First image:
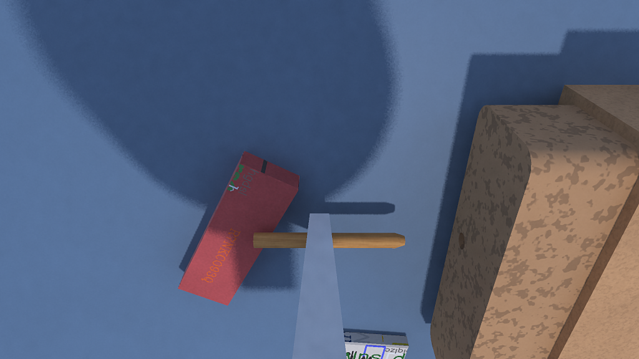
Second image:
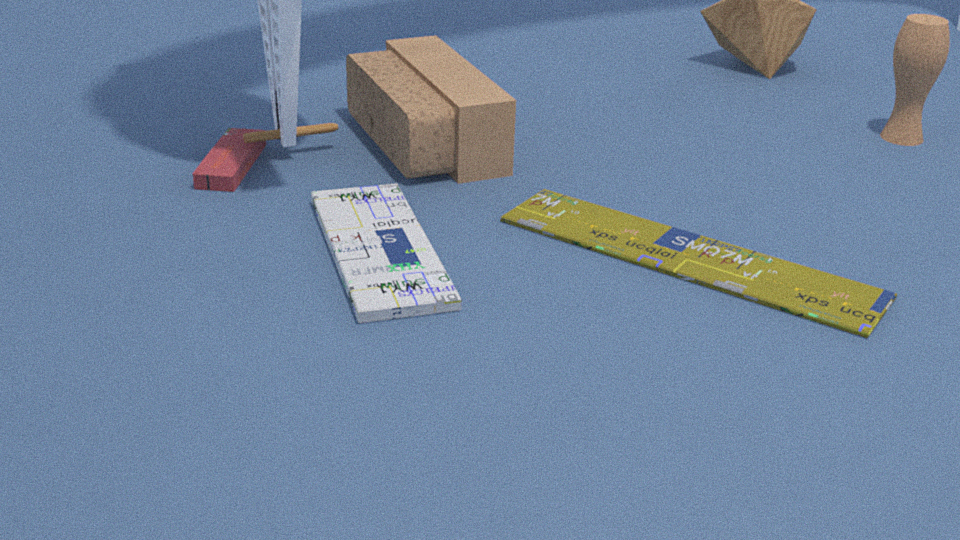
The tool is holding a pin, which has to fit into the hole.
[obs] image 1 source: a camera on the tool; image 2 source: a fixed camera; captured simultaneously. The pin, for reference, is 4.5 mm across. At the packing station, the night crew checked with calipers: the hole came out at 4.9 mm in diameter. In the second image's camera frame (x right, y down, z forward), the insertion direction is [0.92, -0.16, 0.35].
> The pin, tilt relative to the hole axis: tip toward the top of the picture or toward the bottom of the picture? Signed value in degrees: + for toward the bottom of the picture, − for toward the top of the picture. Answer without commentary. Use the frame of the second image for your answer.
0.0

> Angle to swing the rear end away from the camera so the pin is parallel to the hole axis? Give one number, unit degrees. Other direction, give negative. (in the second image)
-0.1

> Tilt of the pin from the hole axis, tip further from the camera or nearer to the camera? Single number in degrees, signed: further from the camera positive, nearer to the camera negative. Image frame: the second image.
-0.1

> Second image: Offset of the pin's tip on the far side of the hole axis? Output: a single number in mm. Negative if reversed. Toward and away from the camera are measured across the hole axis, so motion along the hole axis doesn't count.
+0.2
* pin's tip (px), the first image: (404, 240)
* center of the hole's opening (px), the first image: (461, 241)
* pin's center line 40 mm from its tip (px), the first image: (267, 240)
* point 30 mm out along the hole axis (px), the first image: (358, 241)
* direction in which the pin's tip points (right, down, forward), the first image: [1.00, 0.00, 0.00]
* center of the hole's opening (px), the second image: (372, 122)
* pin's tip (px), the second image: (337, 126)
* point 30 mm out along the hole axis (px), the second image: (310, 130)
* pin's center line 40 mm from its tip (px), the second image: (252, 137)
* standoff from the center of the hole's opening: 16.8 mm
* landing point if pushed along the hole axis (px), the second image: (371, 122)
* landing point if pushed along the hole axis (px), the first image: (461, 240)

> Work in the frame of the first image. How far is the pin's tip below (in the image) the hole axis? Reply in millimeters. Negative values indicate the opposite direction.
-0.2
